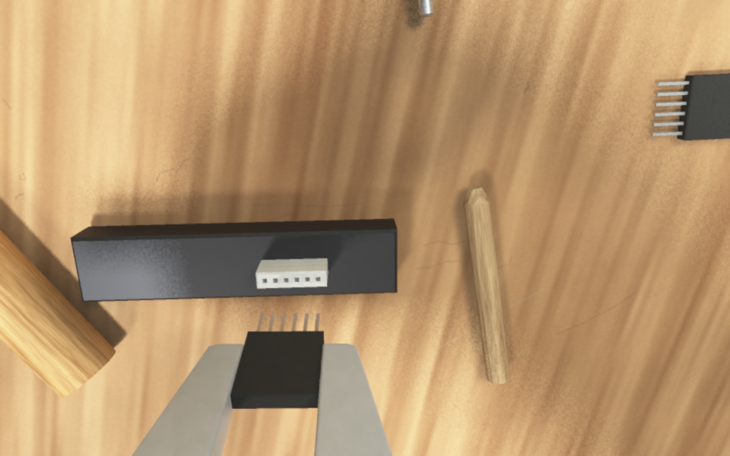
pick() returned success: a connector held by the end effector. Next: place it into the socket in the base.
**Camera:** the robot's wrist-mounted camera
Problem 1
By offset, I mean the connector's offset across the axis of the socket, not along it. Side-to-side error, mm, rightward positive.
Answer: 1.7 mm
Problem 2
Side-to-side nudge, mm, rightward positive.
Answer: -1.7 mm
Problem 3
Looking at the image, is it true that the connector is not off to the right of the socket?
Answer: No
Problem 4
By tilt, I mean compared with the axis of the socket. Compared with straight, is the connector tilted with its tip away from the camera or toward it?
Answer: It's tilted with its tip toward the camera.
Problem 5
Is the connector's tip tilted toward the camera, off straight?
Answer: Yes.
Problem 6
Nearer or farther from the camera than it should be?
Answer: farther
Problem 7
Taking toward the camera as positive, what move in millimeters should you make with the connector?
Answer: 5.5 mm
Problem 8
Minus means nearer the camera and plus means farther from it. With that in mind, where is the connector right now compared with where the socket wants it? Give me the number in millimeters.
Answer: +5.5 mm
